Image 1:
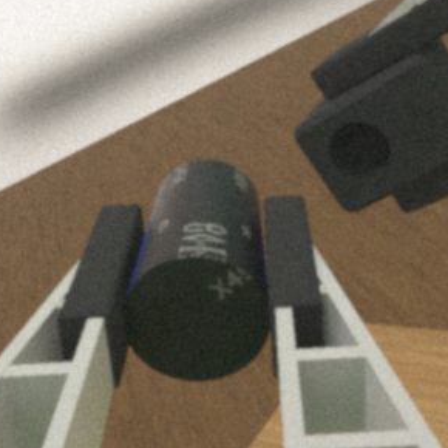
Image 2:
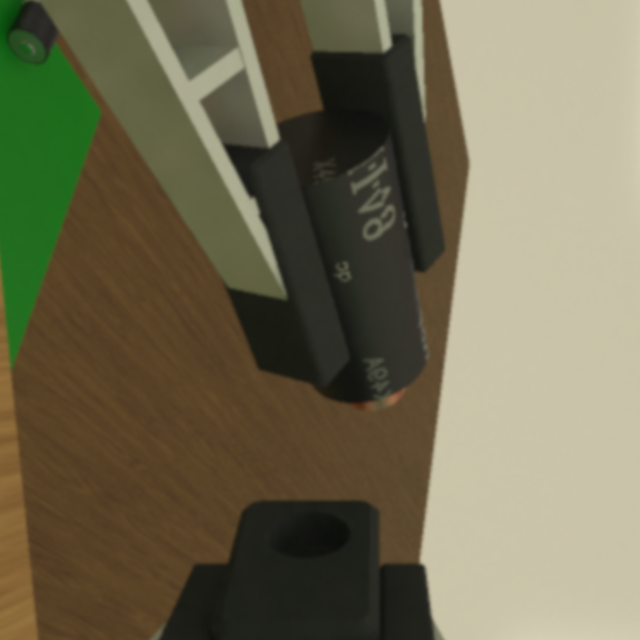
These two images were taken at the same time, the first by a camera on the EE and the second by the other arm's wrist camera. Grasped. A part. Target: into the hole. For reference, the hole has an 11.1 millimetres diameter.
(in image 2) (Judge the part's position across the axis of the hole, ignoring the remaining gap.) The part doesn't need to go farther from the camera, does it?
No, it doesn't.
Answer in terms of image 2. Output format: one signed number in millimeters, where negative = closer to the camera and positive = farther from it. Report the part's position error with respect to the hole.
23.9
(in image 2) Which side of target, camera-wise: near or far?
Far.
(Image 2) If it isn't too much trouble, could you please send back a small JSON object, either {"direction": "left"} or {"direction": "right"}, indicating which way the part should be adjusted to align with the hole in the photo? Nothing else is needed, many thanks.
{"direction": "left"}
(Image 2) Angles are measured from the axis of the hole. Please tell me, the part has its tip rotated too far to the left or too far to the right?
Too far to the right.
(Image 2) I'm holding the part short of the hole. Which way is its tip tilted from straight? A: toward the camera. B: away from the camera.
B
